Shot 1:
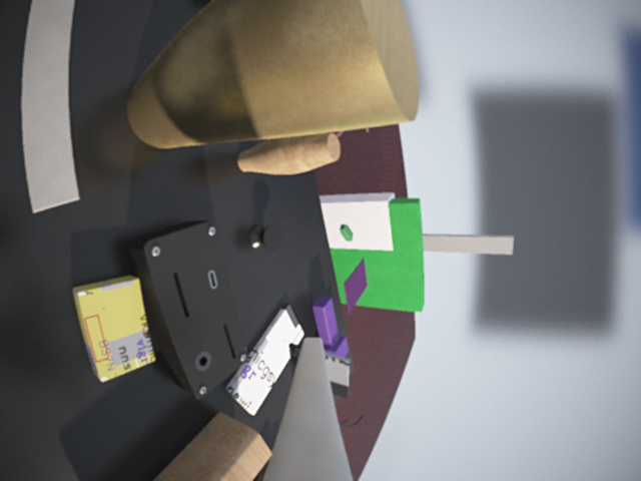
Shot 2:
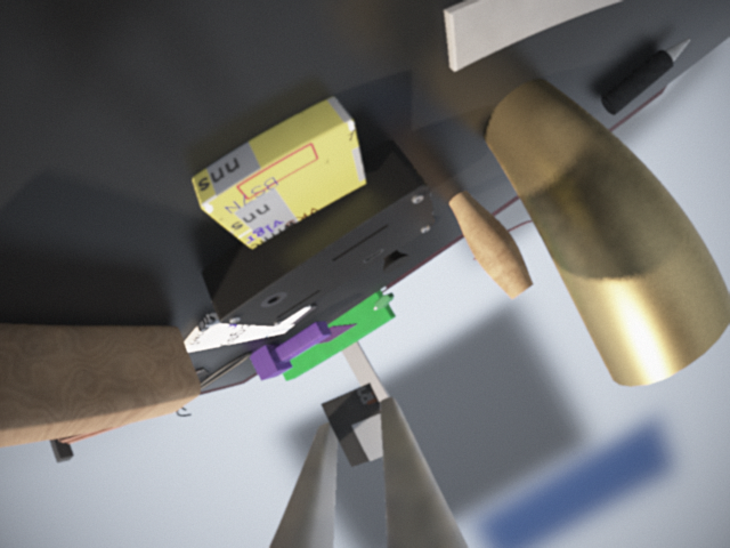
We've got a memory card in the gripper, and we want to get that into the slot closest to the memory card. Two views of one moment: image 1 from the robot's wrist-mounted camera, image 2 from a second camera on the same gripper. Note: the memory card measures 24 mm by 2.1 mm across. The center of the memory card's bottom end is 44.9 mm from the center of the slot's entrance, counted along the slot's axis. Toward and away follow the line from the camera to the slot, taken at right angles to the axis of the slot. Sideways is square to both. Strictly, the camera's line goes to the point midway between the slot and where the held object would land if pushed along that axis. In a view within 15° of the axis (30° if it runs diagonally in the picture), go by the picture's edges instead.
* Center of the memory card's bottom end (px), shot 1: x=291, y=361
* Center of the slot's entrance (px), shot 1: x=229, y=341
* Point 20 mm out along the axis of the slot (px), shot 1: x=254, y=350
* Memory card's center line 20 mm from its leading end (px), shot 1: x=326, y=373
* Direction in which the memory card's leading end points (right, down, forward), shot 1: [-0.88, -0.10, 0.47]
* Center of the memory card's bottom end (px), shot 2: x=344, y=393
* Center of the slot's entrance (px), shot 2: x=297, y=304
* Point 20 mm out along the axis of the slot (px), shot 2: x=317, y=343
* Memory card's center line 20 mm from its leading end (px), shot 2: x=364, y=434
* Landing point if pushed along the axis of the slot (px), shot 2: x=297, y=304
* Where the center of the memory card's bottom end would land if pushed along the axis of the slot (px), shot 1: x=229, y=342
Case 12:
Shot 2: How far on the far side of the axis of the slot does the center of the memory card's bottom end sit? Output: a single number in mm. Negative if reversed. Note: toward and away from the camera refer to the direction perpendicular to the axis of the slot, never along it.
0.1
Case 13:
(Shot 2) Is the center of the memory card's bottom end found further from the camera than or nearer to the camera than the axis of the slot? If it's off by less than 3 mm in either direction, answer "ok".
ok
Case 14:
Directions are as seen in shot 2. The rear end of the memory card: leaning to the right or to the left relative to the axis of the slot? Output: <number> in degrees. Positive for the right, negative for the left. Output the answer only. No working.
-3.9
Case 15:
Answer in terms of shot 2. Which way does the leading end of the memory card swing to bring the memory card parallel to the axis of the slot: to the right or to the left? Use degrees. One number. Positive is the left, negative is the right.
3.9
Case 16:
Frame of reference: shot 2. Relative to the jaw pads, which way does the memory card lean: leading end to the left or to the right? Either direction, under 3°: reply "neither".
neither
